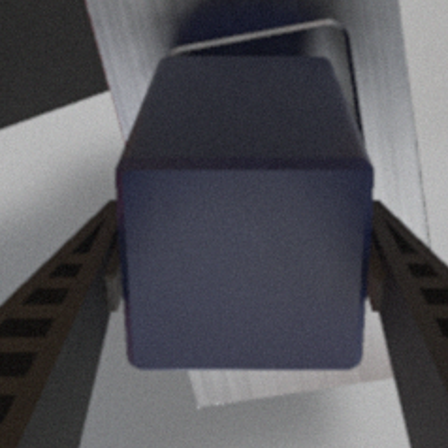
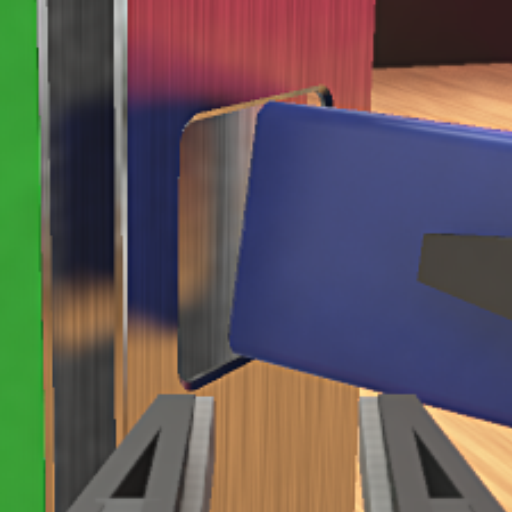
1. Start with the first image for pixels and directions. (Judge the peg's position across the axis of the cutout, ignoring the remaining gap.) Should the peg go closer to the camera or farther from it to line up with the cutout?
Closer
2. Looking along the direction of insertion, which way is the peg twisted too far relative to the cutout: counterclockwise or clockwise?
clockwise
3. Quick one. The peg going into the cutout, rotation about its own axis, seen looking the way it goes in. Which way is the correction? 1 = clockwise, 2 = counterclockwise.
2
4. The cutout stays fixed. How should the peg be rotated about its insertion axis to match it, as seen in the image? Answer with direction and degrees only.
counterclockwise 11 degrees
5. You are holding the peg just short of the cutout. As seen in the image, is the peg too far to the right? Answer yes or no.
No
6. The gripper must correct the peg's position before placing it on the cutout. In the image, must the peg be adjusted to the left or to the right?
To the right
